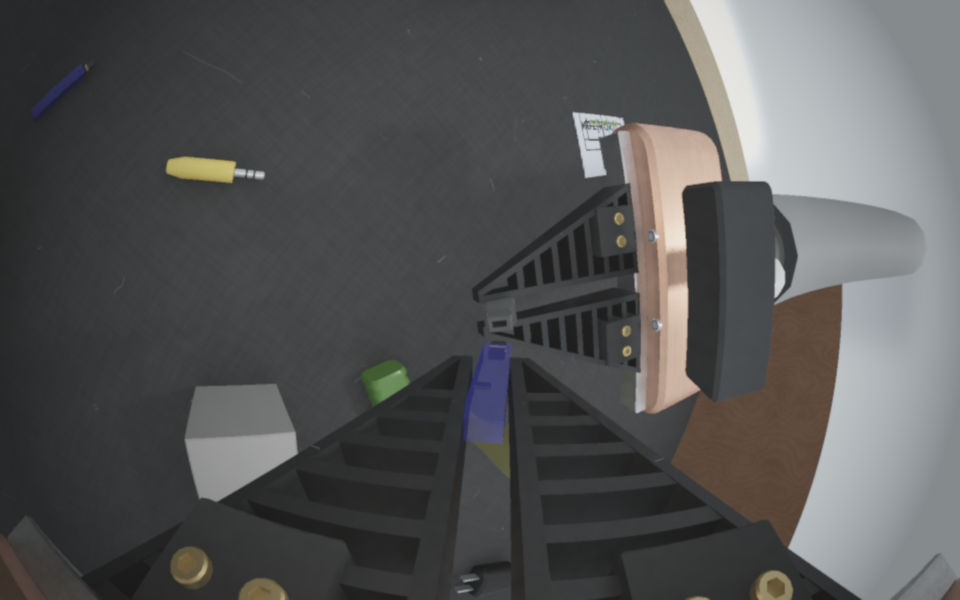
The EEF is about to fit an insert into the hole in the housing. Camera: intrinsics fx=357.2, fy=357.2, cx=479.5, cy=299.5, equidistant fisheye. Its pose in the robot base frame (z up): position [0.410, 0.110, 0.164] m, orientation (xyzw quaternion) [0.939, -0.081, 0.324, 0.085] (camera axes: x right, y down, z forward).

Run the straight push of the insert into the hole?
No. Swing the insert's back end 3° right, pivoting on its tip. Turn it 9° counterclockwise, as seen from its back end. Then push it straight in.
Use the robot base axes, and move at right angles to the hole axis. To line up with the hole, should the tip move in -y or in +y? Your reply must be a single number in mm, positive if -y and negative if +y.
0
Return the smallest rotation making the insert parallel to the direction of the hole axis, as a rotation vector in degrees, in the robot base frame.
[0, 3, 0]
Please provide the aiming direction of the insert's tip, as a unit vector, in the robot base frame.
[0.71, 0.00, -0.70]
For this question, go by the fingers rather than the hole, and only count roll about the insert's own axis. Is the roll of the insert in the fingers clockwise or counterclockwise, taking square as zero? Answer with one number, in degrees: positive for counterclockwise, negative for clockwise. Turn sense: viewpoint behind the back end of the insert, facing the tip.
0
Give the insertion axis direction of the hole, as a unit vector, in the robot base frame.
[0.67, 0.00, -0.74]
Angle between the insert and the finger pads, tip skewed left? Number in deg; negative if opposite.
-4
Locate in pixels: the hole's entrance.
(499, 323)
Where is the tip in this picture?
(499, 342)
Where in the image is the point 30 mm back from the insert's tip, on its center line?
(486, 405)
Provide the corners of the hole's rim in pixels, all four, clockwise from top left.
(492, 321), (506, 319), (507, 326), (492, 327)
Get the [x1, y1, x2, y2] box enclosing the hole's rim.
[492, 319, 507, 327]
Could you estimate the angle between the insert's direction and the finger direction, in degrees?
8°
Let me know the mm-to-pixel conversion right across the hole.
3.6
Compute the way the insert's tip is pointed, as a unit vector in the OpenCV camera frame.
[0.12, -0.22, 0.97]
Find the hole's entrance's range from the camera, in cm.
10.1 cm
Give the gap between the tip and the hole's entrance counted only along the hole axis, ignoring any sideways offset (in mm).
16 mm
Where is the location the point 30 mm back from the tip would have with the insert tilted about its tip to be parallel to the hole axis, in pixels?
(496, 404)
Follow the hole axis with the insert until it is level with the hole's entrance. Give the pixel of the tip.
(499, 323)
